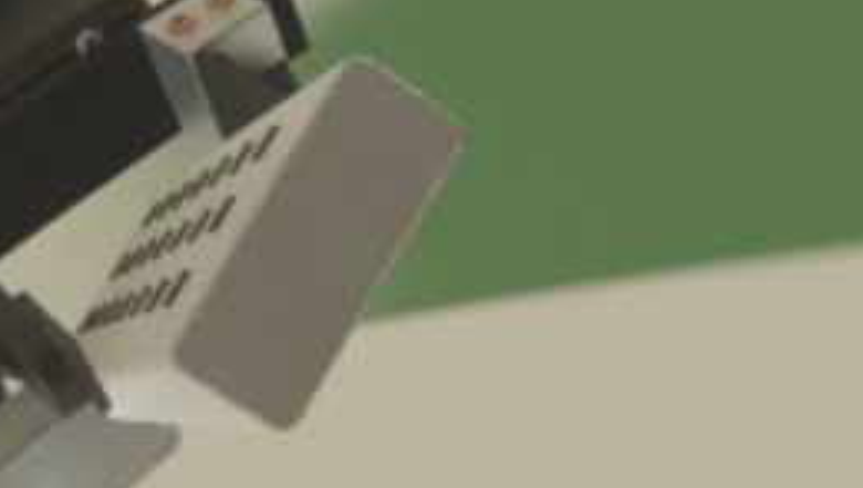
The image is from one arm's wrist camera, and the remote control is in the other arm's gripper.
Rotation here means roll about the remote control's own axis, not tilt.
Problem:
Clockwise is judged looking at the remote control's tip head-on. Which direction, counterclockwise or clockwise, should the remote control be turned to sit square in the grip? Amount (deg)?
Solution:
clockwise, 23°
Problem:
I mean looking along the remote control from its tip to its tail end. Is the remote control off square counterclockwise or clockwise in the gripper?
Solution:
counterclockwise
